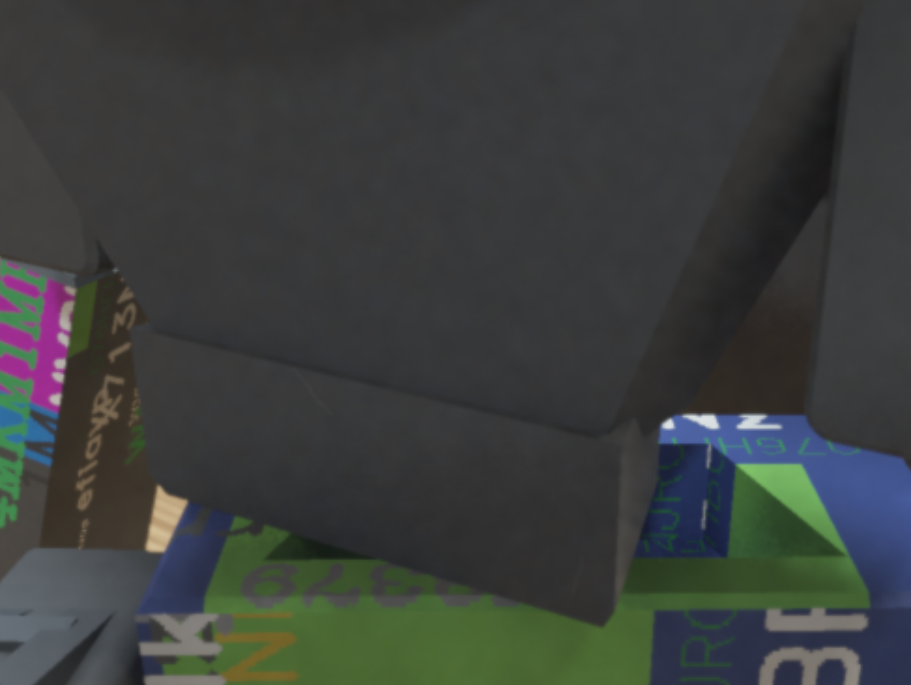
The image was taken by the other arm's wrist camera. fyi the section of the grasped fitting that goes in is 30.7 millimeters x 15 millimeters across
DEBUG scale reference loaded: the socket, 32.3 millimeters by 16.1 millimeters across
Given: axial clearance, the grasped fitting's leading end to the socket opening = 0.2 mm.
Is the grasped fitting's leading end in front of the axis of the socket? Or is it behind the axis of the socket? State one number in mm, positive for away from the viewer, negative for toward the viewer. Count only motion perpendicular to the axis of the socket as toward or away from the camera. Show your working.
Tip at (440, 507), socket at (553, 495)
Gap along the axis ≈ 0.2 mm
Pushed straight in, it lands at (440, 510)
Its miss has a component of 14.3 px toward the viewer
Scale that way ≈ 7.25 px/mm
Offset = 14.3 / 7.25 = 2.0 mm
Final answer: -2.0
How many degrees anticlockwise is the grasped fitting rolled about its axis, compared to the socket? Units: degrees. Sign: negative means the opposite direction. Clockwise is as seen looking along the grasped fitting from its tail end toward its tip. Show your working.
Across its tip, its midline runs from (255, 456) to (654, 567)
Matched to the socket, that would run from (197, 508) to (676, 507)
So it's rolled about 33° clockwise
Final answer: -33
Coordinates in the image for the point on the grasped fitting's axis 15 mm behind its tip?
(434, 254)
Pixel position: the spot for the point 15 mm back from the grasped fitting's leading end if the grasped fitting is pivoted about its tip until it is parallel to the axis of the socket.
(434, 254)
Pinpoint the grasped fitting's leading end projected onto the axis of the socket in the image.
(553, 493)
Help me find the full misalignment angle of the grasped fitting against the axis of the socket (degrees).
0
